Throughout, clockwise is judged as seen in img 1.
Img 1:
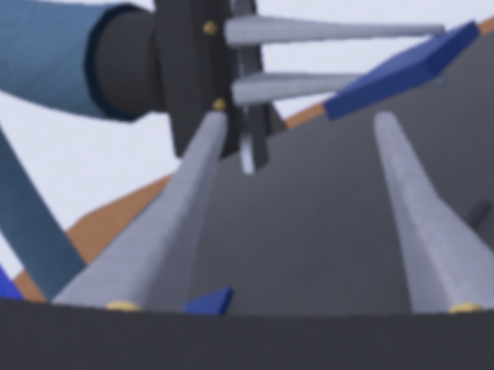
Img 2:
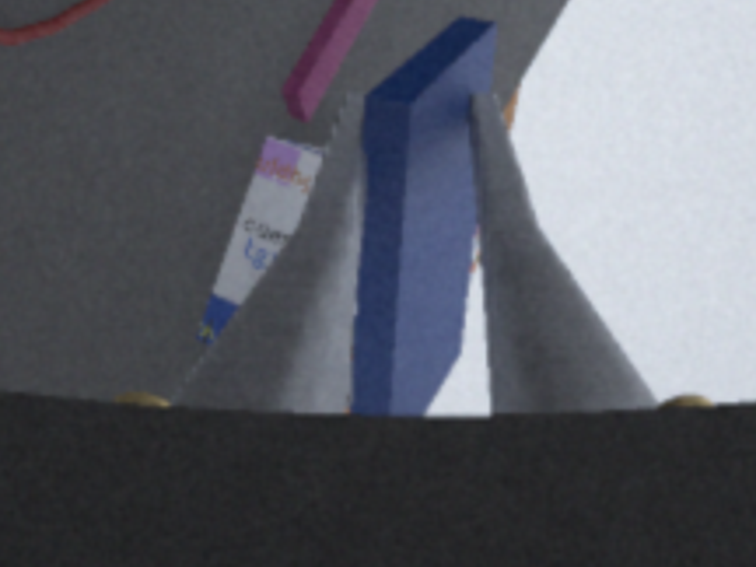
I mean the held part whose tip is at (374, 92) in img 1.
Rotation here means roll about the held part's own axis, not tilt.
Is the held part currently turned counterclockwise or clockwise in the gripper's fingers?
counterclockwise

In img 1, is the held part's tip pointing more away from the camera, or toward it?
toward
